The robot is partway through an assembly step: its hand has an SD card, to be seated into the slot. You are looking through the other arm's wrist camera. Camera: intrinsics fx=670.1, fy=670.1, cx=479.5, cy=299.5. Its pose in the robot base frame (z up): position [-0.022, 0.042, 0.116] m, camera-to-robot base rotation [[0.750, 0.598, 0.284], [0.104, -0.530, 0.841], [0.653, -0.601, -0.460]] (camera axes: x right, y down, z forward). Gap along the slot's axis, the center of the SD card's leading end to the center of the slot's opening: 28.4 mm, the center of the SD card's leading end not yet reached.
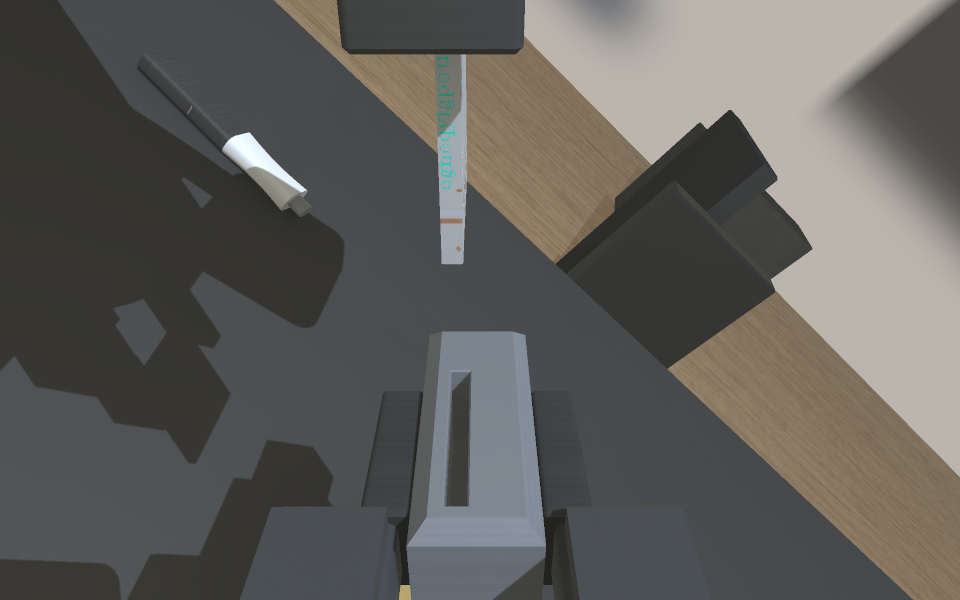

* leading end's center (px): (456, 213)
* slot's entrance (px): (458, 429)
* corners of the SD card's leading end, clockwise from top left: (450, 174), (467, 174), (463, 265), (441, 265)
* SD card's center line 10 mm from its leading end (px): (454, 127)
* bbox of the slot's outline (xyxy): [443, 370, 469, 505]
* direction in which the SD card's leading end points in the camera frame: [0.00, 0.85, 0.53]
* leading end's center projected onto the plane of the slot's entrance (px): (460, 404)
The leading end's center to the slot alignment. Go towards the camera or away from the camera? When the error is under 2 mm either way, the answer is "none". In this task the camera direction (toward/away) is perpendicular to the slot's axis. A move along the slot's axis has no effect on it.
towards
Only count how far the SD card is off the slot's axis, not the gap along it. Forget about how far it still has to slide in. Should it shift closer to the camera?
Yes
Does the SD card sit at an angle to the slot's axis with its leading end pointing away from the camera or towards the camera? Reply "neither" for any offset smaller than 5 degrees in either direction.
neither
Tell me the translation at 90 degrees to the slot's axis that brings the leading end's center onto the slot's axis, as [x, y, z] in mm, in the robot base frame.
[0.3, -4.9, 0.3]
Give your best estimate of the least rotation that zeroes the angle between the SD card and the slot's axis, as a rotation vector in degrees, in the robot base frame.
[0, 0, 0]
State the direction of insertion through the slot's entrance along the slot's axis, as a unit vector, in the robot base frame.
[0.66, 0.00, -0.75]
